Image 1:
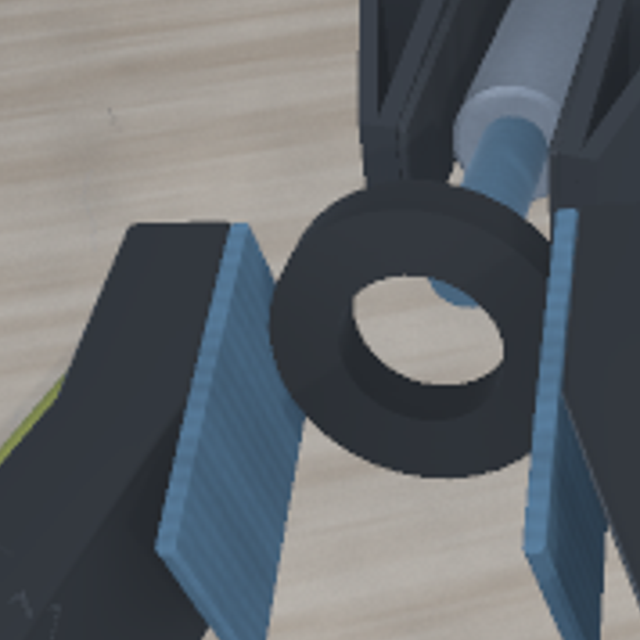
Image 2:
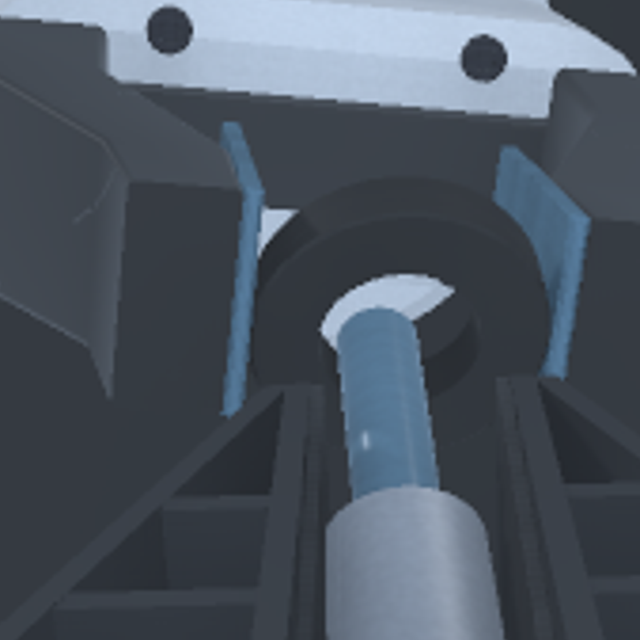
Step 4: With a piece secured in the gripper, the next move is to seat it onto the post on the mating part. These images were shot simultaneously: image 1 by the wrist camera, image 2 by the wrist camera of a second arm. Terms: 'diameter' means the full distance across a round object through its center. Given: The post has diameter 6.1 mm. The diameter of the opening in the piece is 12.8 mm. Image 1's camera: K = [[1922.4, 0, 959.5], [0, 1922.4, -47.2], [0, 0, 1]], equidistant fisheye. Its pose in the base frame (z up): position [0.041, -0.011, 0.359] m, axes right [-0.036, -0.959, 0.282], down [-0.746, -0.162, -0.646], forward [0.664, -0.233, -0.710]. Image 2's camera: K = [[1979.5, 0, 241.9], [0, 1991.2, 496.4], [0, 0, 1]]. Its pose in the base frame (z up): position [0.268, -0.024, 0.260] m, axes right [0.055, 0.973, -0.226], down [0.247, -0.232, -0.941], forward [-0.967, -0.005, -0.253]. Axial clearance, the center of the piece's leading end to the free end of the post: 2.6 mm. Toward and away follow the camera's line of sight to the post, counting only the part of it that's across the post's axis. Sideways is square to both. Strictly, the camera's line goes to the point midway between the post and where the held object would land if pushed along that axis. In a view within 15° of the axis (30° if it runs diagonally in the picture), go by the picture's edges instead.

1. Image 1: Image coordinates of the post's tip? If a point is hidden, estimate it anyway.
(465, 274)
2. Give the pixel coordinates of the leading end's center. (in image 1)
(433, 315)
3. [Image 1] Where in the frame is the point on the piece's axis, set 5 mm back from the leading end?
(420, 349)
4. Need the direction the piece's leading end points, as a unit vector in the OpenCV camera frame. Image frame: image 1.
[-0.04, -0.35, 0.94]
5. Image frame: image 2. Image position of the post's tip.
(376, 339)
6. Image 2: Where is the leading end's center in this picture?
(399, 341)
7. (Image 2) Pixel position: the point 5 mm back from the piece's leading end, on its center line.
(394, 303)
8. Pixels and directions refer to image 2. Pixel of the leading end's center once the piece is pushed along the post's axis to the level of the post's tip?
(402, 363)
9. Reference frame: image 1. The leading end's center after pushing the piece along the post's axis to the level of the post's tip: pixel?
(440, 298)
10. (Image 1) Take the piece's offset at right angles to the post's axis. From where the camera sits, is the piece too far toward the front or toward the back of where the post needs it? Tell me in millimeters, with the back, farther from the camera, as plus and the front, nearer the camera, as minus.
+2.9 mm
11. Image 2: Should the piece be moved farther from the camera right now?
No
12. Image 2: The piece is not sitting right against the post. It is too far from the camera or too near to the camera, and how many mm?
Too far from the camera, by 2.6 mm.
